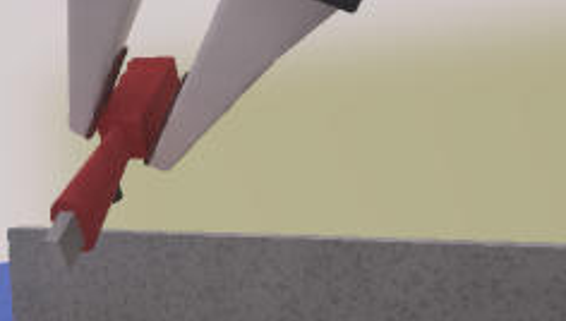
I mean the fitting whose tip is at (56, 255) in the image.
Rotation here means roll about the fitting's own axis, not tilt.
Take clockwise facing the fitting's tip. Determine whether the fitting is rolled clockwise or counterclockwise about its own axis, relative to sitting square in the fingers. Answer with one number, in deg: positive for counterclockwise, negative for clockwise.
28
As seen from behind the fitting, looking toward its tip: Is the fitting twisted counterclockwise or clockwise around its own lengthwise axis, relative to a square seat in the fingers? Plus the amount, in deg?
Clockwise, 28 deg
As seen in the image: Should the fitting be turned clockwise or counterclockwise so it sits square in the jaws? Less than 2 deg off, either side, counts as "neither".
Clockwise
